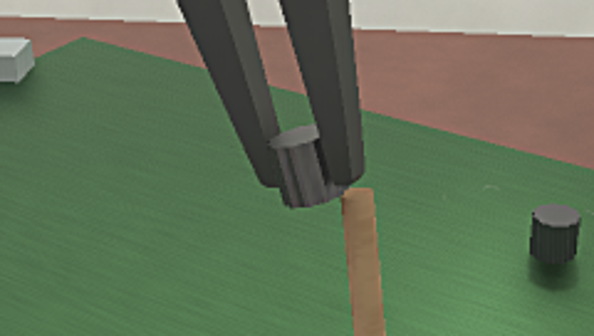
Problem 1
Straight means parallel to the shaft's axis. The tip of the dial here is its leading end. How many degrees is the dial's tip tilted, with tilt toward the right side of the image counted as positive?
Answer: 9.2°
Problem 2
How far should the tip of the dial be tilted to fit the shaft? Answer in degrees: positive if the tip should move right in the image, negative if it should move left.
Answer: -9.2°
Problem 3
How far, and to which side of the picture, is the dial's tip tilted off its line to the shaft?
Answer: 9.2° to the right
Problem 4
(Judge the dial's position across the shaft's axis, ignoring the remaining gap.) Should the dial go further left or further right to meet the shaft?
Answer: right
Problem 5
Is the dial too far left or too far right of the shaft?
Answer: left
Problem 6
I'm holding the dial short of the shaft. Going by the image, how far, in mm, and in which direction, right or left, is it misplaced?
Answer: 9.7 mm, left
